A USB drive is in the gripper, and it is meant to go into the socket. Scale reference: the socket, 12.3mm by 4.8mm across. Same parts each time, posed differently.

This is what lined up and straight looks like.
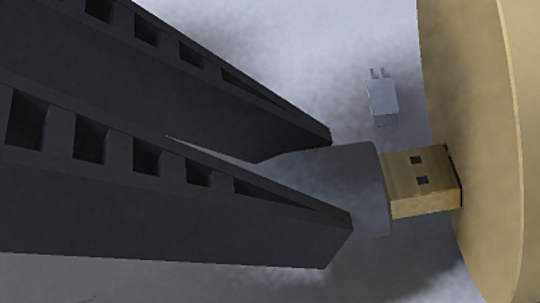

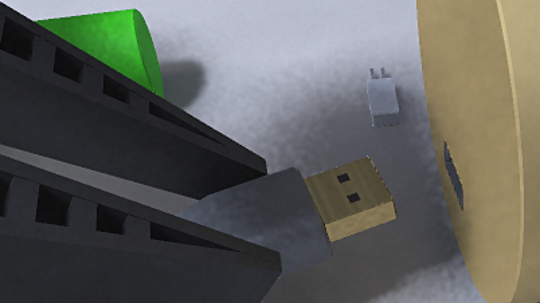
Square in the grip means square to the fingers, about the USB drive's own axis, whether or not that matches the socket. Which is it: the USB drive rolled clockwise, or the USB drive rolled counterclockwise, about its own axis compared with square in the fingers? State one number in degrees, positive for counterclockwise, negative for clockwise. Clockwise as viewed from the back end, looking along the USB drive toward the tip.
-0.4

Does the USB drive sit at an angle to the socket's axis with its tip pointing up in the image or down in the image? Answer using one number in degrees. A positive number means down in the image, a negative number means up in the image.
-9.9

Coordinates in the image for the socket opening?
[453, 174]

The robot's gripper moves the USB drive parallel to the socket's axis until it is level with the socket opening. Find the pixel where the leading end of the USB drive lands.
[453, 175]

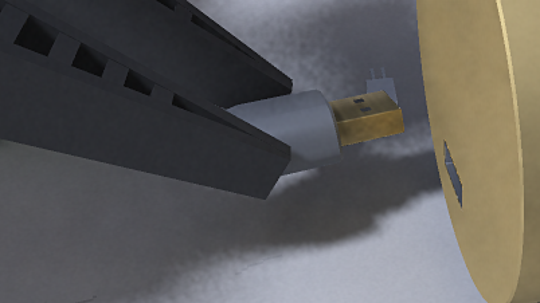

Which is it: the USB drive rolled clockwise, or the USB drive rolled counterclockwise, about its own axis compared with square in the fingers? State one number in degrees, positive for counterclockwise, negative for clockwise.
11.3

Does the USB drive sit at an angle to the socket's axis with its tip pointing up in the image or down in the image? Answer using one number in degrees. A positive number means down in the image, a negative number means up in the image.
-3.8

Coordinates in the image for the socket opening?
[453, 174]

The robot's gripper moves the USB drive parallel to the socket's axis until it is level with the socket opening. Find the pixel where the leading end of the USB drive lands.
[427, 105]

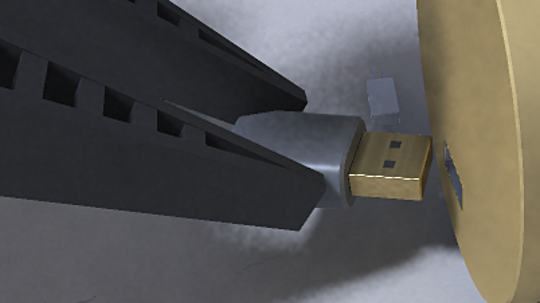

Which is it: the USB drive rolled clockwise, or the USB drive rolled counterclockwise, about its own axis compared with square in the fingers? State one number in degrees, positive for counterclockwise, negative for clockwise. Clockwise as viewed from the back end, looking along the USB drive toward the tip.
0.1

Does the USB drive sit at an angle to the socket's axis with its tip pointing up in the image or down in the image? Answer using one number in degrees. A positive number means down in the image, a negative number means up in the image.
13.0

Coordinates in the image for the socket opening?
[453, 174]

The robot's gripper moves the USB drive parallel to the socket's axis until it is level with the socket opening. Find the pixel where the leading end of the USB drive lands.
[453, 163]

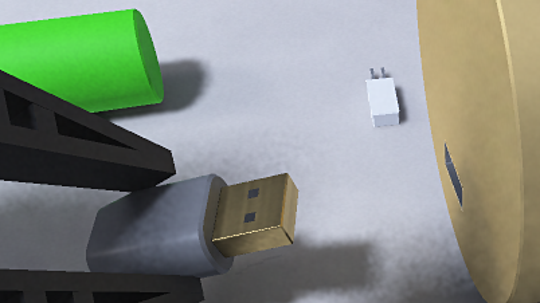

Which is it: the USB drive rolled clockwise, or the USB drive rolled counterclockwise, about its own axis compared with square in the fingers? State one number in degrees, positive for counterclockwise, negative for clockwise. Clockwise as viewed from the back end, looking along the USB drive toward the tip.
30.4

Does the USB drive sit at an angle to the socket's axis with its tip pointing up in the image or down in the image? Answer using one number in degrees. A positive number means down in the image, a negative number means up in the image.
-2.6

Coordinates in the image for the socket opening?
[453, 174]

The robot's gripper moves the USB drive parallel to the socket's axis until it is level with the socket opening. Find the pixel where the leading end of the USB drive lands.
[457, 179]

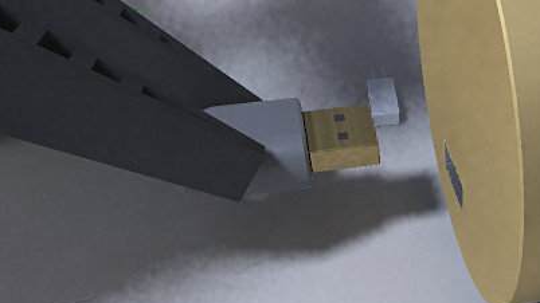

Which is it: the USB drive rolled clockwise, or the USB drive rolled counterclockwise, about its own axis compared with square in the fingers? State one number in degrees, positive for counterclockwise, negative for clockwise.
-14.3

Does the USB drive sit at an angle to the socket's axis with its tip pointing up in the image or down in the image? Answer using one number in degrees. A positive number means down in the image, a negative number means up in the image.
1.9

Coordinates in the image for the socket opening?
[453, 174]

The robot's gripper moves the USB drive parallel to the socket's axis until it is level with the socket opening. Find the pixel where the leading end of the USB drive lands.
[434, 124]

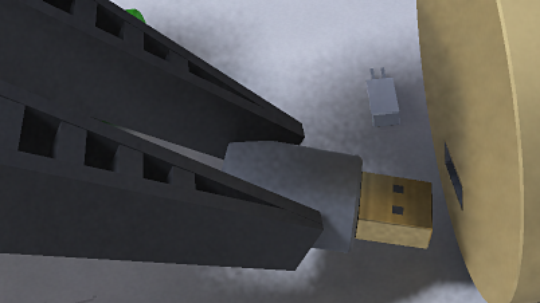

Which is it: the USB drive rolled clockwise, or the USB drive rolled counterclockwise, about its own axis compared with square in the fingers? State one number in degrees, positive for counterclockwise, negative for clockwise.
-1.5

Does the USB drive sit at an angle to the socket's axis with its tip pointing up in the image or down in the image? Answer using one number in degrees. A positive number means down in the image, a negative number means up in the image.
18.2

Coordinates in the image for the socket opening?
[453, 174]

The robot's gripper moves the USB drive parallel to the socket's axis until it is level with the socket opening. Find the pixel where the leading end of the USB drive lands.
[462, 209]

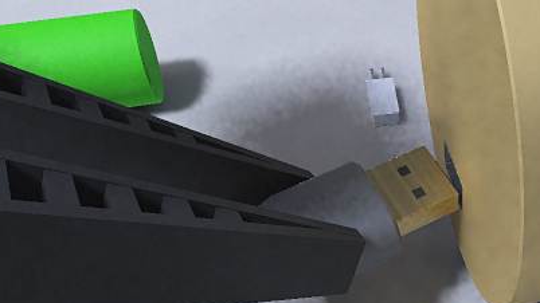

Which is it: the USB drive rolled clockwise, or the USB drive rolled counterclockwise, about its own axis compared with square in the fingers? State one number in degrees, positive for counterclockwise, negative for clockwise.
-19.9

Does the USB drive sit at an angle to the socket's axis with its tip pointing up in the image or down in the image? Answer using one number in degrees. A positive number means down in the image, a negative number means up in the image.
-14.2

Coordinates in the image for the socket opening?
[453, 174]

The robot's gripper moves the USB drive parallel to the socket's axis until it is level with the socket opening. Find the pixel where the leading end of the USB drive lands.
[453, 174]
